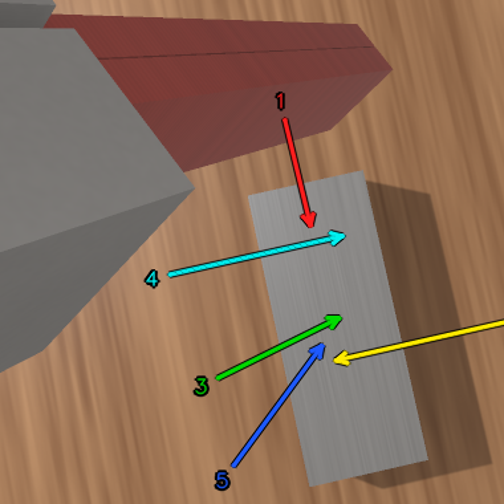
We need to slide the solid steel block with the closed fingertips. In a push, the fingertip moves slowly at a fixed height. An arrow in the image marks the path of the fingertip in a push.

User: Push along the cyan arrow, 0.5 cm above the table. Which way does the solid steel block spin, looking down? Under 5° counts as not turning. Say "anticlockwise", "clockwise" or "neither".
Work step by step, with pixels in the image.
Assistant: The push goes from [170, 274] to [342, 236].
In the image, it goes mostly right.
The center of mass is at [338, 322].
The push's line passes above the center of mass.
Pushing right, above the center of mass, turns it clockwise.
Answer: clockwise
